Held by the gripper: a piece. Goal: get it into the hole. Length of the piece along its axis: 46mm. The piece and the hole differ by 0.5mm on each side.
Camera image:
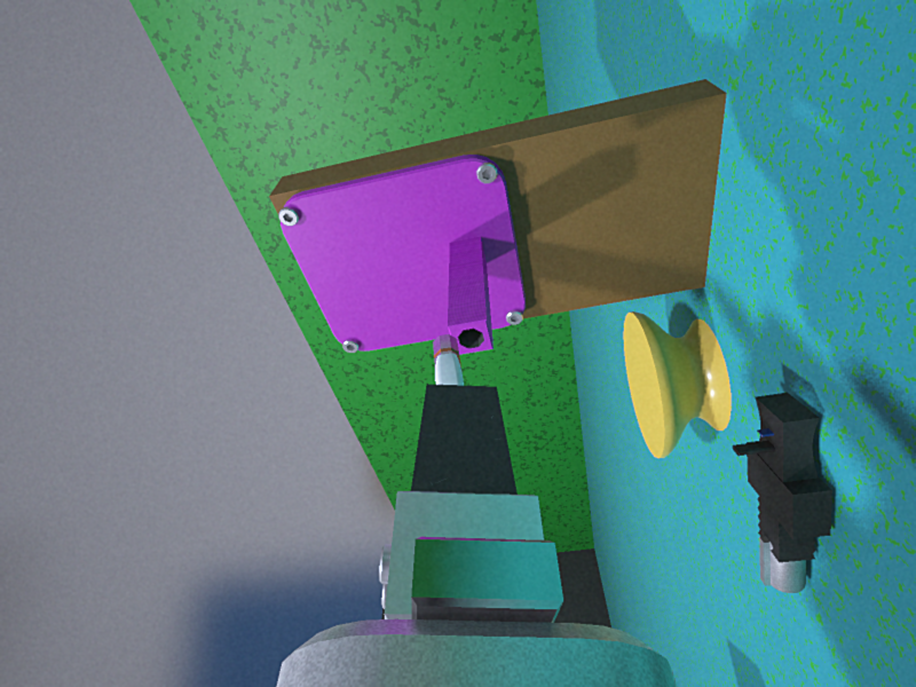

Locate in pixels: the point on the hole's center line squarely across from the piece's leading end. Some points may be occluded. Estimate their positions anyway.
[471, 363]
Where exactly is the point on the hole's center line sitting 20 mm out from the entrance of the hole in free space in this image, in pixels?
[472, 388]
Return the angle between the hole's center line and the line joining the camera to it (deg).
40
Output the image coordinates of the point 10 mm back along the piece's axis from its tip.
[448, 368]
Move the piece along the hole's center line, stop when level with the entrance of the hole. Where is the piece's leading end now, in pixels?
[446, 319]
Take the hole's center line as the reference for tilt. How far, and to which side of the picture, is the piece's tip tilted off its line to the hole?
5° to the left
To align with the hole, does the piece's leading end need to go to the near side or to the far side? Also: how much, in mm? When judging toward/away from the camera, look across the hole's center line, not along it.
7.1 mm to the far side
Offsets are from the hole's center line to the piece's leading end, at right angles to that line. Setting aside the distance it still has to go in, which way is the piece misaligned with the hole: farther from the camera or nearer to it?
Nearer
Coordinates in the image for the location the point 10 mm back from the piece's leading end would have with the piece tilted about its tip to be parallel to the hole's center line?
[444, 369]
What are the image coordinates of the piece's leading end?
[445, 343]
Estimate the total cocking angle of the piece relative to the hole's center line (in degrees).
5
